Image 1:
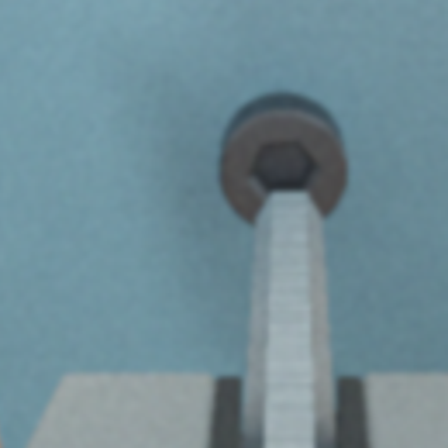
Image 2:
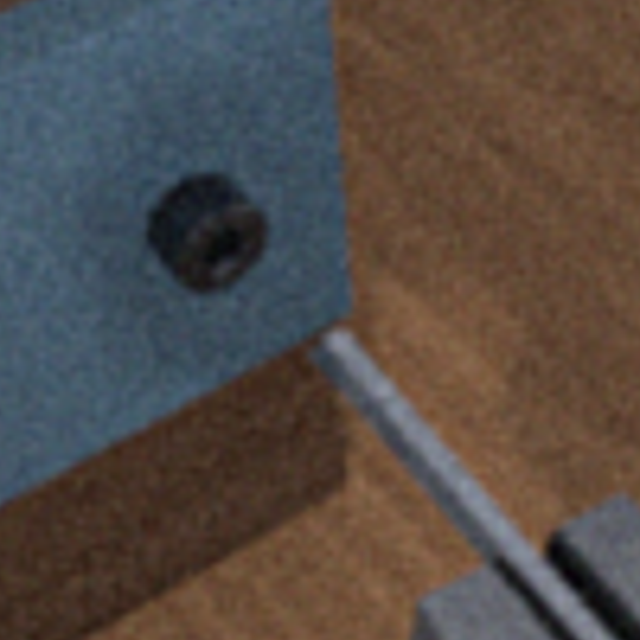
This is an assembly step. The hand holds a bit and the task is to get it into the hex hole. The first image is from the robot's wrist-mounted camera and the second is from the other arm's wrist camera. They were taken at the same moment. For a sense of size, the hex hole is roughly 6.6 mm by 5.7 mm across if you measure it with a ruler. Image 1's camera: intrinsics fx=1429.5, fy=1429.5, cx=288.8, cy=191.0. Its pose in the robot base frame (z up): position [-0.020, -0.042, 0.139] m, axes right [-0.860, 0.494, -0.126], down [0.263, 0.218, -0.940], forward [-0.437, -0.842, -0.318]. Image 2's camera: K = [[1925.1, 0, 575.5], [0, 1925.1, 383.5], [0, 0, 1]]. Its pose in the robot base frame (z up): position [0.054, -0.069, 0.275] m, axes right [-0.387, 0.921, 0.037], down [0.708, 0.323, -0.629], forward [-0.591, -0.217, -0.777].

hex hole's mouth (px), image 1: [283, 173]
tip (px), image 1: [289, 217]
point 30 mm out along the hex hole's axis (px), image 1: [290, 280]
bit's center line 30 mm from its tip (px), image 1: [289, 370]
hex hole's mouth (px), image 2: [225, 252]
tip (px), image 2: [329, 345]
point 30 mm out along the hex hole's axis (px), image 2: [359, 399]
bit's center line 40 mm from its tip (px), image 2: [525, 574]
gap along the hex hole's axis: 23.4 mm
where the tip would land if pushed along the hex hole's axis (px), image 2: [225, 232]
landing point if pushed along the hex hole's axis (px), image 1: [284, 142]
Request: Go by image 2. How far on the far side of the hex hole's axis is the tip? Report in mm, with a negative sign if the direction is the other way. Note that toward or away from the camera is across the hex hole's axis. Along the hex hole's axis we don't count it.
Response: -2.9
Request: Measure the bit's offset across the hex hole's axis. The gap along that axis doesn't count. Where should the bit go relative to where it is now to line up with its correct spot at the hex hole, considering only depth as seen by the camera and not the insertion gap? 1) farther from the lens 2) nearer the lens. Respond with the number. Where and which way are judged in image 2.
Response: 1
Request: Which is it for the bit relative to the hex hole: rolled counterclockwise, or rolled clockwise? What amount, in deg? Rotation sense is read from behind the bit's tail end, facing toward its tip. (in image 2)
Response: clockwise, 7.2°
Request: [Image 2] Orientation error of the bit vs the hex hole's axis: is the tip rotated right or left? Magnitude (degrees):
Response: right, 1.7°
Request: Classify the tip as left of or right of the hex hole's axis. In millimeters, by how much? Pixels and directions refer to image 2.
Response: right, 1.8 mm
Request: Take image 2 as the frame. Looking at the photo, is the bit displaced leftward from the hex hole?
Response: No
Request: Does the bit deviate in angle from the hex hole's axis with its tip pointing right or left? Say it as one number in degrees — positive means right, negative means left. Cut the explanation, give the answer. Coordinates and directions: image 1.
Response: 1.3
